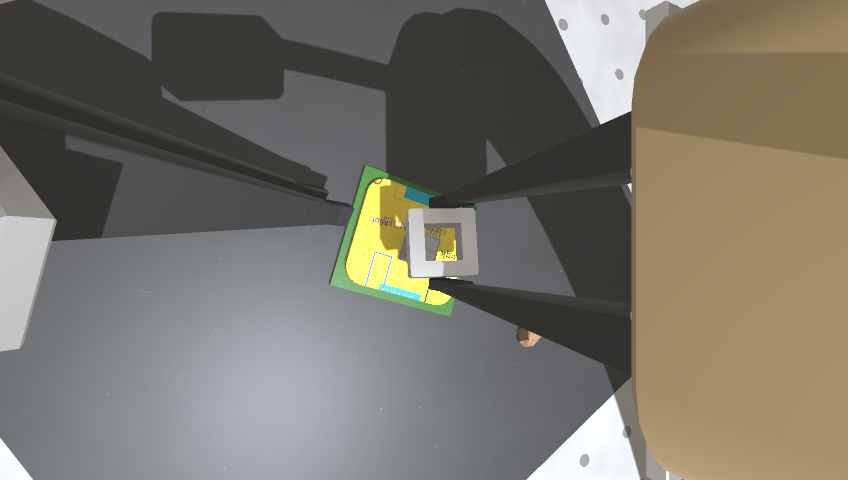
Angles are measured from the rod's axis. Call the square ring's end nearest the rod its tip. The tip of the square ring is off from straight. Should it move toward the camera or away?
toward
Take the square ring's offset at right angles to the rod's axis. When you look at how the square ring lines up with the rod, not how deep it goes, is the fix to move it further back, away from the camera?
Yes
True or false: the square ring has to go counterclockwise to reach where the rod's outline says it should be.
False.
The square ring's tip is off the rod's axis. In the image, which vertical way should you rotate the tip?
Up
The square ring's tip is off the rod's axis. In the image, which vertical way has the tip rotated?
Down
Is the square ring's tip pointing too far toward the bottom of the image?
Yes
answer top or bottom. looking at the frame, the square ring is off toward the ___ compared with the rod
top
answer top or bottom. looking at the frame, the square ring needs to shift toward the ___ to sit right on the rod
bottom
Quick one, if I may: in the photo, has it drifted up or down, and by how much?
Up, 1.2 mm
